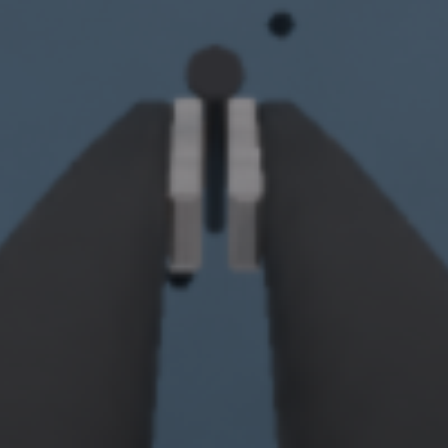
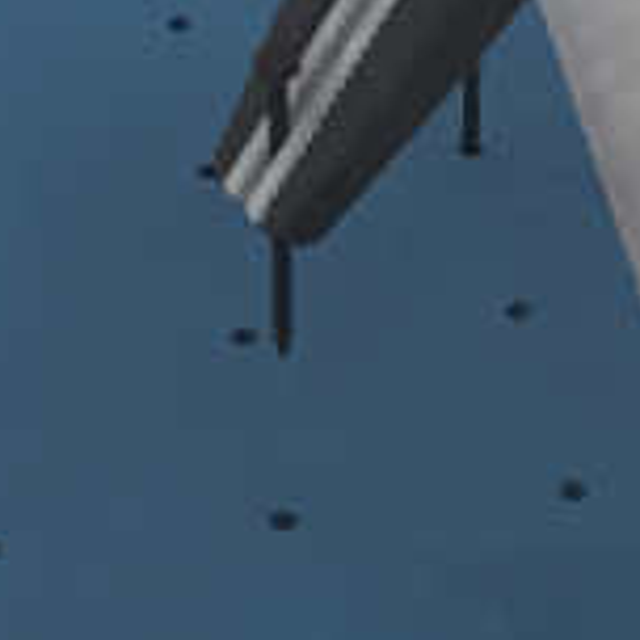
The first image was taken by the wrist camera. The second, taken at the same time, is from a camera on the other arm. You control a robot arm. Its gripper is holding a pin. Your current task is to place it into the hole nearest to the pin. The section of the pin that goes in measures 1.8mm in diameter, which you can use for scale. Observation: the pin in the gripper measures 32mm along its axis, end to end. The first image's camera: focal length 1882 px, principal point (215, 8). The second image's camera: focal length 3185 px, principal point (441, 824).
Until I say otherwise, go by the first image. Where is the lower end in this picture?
(215, 234)

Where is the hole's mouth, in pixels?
(179, 274)

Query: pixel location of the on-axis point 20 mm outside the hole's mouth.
(175, 194)

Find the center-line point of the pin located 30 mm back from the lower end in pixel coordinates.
(215, 83)

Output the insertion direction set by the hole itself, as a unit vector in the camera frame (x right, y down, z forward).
[0.00, 0.46, 0.89]

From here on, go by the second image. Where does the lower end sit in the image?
(283, 359)

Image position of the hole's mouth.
(283, 520)

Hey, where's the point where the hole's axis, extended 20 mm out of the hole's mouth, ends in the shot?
(280, 350)

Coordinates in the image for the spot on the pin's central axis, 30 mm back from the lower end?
(277, 77)

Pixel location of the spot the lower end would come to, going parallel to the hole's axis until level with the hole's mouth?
(285, 493)

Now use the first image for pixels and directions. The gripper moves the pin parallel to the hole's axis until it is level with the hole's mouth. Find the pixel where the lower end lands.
(214, 295)

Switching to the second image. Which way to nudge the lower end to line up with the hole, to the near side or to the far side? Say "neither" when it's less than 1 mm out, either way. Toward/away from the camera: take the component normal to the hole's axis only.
Near side

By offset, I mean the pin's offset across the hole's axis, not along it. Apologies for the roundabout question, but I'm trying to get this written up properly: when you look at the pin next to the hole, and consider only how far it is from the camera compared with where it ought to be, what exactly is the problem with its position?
It's too far from the camera

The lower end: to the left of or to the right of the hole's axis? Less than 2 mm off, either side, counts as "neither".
neither

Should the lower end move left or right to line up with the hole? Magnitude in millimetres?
Left, 0.2 mm

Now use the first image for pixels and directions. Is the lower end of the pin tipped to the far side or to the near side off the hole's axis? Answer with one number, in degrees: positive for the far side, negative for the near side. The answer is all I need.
0
